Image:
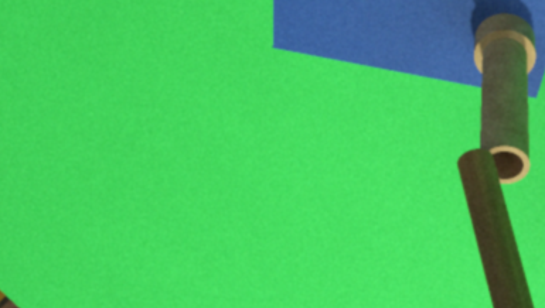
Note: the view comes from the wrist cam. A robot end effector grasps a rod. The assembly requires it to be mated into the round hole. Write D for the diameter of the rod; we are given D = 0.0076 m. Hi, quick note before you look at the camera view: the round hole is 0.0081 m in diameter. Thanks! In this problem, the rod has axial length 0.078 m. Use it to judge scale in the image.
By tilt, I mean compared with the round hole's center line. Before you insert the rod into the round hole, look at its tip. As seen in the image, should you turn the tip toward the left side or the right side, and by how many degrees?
The right side, 14 degrees

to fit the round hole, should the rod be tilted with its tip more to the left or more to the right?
right

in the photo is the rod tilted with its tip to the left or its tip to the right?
left

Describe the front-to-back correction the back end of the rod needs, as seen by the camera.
Leaning toward the camera

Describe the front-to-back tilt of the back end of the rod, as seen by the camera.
Leaning away from the camera

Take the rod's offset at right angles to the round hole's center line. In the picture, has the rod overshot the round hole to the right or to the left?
It has overshot to the left.

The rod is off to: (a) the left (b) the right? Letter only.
a

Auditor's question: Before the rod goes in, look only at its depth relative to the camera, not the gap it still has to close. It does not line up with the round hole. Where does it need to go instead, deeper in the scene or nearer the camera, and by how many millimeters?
Deeper in the scene, 4.0 mm
